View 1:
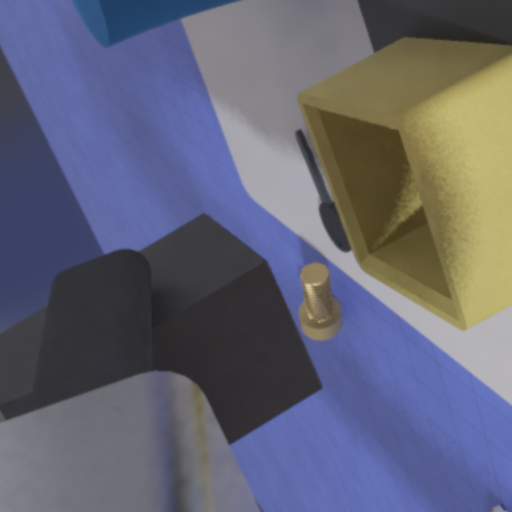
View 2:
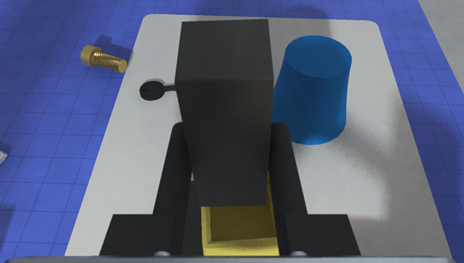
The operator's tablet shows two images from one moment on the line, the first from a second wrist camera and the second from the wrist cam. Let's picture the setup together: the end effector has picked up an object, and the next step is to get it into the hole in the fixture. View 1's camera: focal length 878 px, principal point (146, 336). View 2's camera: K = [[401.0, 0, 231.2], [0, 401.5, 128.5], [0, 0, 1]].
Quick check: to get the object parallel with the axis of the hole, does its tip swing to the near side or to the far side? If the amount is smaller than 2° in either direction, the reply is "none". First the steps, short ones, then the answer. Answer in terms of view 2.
Tip at (232, 178)
50 mm back along its center line: (228, 112)
If it were straight, that would be at (233, 110)
The difference has a component of 2.3 px to the near side
At about 1.79 px/mm, that's 2.3 / 1.79 = 1.3 mm
Its rear end leans asin(1.3 / 50) = 1° that way, so its tip points to the far side
=> none
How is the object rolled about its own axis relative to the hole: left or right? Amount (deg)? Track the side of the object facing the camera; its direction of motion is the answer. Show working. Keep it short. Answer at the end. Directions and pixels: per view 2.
Across its tip, its midline runs from (202, 179) to (263, 177)
Matched to the hole, that would run from (202, 181) to (262, 175)
So it's rolled about 4° left
=> 4° left
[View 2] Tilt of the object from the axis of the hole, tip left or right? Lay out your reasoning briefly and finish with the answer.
Tip at (232, 178)
50 mm back along its center line: (228, 112)
If it were straight, that would be at (233, 110)
The difference has a component of 4.6 px left
At about 2.45 px/mm, that's 4.6 / 2.45 = 1.9 mm
Its rear end leans asin(1.9 / 50) = 2° that way, so its tip points right
=> Right
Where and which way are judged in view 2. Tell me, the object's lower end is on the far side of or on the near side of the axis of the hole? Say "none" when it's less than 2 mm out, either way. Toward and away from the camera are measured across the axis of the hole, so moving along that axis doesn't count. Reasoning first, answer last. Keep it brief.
View 2: tip at (232, 178), hole at (242, 206)
View 1: tip at (263, 296), hole at (376, 206)
Let g be the gap along the axis, d the offset away from view 2's camera, and s the offset to the right in view 2
s ≈ -5.8 mm
In view 2 it looks 13.7 mm out along the axis: 0.5 g + 0.87 d + 0.02 s = 13.7
In view 1 it looks 28.2 mm out along the axis: 0.94 g + 0.29 d - 0.18 s = 28.2
Solving: g = 29.2 mm, d = -0.9 mm
=> none
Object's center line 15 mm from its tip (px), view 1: (201, 333)
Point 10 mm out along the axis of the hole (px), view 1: (334, 228)
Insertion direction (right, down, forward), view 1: [0.88, -0.47, 0.05]
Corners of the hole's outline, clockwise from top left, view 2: (208, 180), (270, 176), (280, 235), (210, 240)
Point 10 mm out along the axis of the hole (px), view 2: (243, 197)
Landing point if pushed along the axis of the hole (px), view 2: (232, 207)
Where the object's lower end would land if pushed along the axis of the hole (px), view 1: (385, 230)
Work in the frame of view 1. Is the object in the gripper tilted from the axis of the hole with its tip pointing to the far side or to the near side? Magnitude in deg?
0°
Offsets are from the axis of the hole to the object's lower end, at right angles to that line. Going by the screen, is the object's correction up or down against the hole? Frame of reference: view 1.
The correction is up on the screen.
